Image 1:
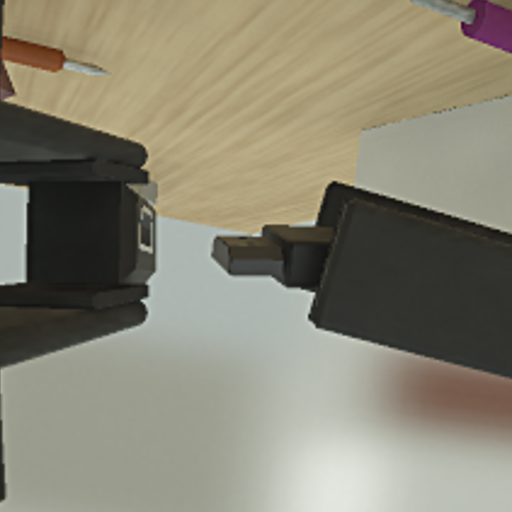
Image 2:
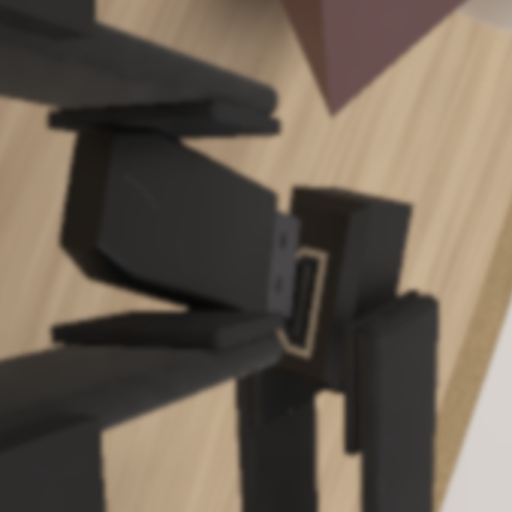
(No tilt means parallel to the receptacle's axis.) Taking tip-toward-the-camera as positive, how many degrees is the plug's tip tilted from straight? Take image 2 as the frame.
-5 degrees
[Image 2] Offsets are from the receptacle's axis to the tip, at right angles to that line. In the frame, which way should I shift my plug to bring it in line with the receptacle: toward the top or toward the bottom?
bottom
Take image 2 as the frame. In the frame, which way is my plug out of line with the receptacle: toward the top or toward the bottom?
top
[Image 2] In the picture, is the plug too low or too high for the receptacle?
It's too high in the picture.
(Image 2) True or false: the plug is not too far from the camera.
True
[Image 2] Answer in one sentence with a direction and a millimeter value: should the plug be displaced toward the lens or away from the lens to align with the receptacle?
It should be displaced 5.3 mm away from the lens.
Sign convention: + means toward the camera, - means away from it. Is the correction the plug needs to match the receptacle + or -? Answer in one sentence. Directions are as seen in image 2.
The correction is -.
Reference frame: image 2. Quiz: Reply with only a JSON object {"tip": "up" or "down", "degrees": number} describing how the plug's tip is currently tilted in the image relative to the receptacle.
{"tip": "down", "degrees": 14}
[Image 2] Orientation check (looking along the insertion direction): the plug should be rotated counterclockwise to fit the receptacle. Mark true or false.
False
